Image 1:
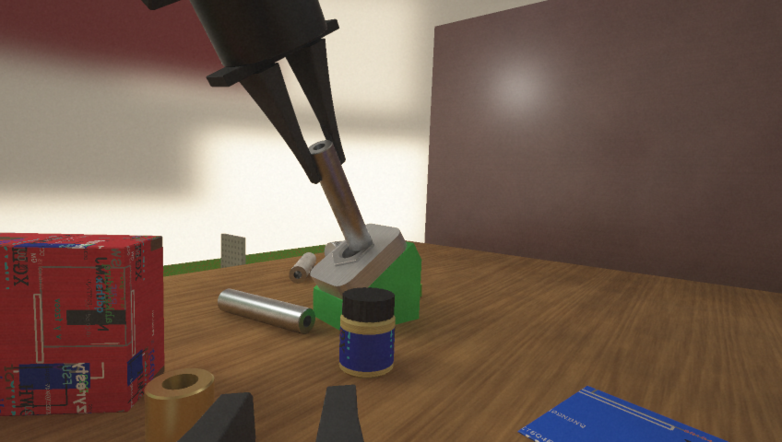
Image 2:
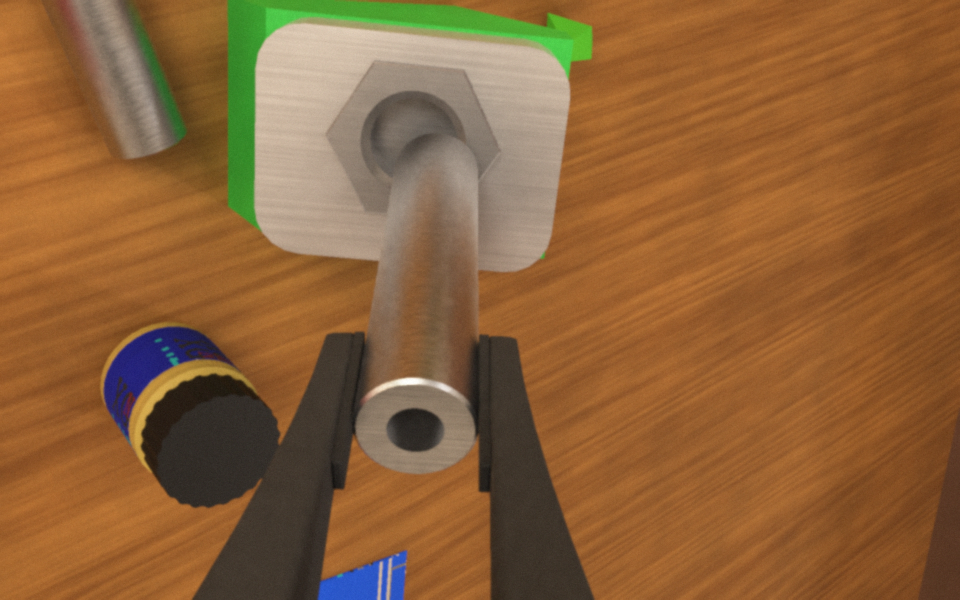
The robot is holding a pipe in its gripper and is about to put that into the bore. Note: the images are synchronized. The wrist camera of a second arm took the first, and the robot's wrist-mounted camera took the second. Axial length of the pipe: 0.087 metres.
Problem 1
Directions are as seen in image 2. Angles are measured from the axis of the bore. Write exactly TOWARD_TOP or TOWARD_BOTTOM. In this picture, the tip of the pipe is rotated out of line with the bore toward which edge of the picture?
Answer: TOWARD_TOP
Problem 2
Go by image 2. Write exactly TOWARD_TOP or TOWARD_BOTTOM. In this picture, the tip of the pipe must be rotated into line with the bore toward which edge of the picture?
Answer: TOWARD_BOTTOM
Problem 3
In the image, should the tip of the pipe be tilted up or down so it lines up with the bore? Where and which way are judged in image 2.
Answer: down
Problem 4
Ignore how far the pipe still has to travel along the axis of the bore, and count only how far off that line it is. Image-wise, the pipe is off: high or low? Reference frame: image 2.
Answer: Low
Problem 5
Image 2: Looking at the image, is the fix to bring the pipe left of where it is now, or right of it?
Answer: The fix is to bring it left.
